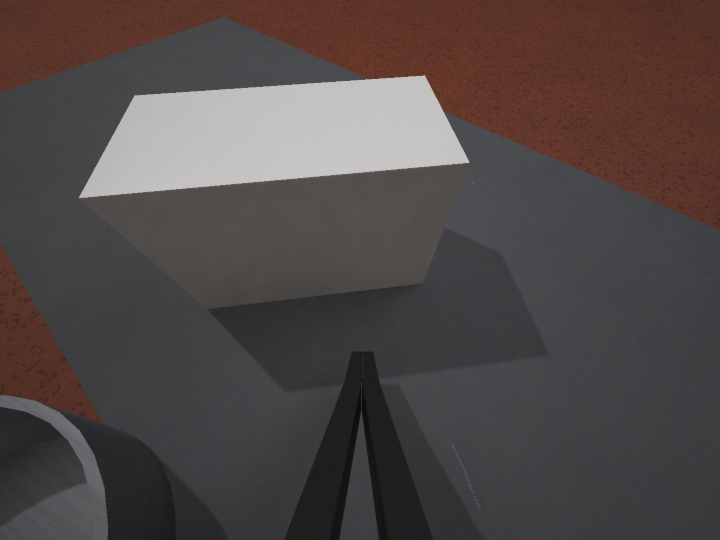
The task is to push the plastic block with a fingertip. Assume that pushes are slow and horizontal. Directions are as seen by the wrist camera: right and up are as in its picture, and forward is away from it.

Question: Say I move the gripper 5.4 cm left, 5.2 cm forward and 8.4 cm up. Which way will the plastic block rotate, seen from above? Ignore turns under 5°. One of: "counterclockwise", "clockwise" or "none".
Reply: clockwise

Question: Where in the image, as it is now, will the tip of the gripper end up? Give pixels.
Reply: [279, 209]

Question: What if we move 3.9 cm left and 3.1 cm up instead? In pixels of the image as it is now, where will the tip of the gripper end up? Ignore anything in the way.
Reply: [278, 297]

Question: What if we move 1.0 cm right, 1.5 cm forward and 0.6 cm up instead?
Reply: [382, 343]
